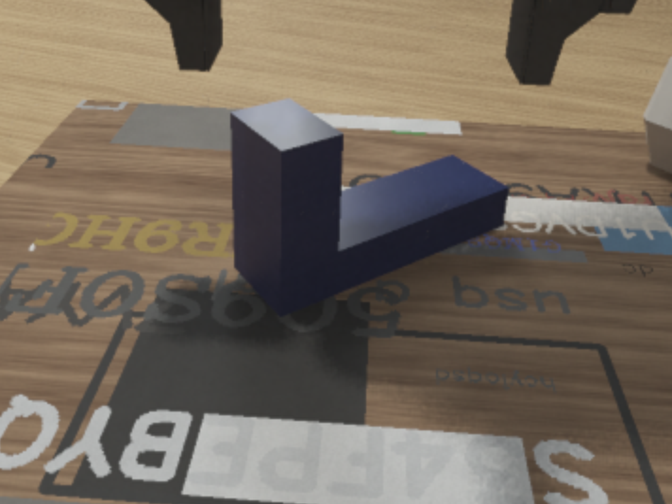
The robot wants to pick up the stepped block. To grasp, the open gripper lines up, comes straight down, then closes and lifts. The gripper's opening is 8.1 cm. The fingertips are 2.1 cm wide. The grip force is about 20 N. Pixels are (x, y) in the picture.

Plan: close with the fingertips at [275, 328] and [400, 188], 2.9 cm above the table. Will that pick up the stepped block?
No
